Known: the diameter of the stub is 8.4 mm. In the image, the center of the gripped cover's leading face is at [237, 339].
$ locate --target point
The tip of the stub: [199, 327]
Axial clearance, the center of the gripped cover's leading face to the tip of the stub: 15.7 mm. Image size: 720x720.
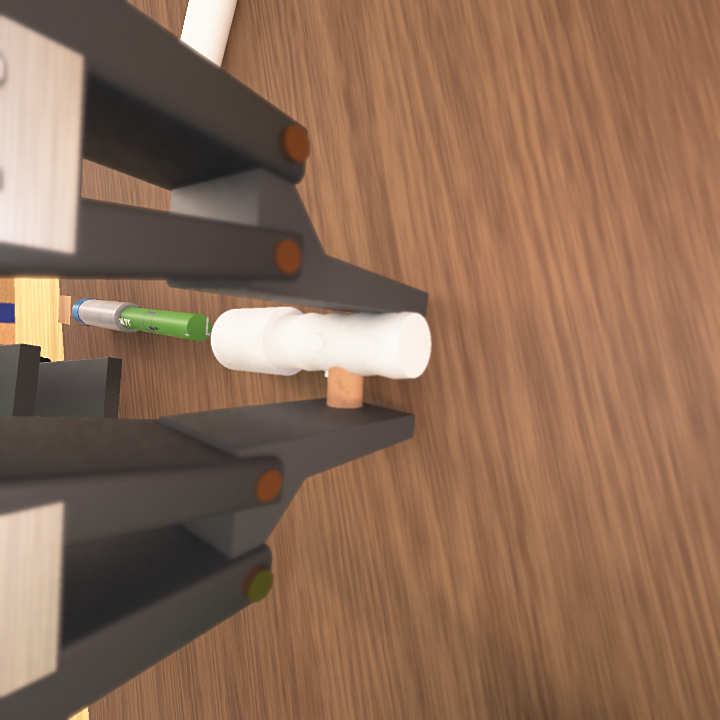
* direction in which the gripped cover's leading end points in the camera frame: [-0.79, -0.05, 0.62]

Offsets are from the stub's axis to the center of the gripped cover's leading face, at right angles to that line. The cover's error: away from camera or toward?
Away from the camera.

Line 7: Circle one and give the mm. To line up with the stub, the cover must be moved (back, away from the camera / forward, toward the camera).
Forward, toward the camera, 3 mm
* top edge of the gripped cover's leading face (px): [240, 309]

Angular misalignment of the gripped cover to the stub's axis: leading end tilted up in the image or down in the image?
down

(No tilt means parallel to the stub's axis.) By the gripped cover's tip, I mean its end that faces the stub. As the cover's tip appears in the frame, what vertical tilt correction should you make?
Tip tilted up
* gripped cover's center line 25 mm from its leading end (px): [296, 341]
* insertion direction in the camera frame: [-0.78, -0.12, 0.62]
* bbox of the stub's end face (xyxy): [186, 314, 211, 340]
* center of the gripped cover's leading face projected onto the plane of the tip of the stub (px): [208, 335]
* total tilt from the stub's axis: 4 degrees
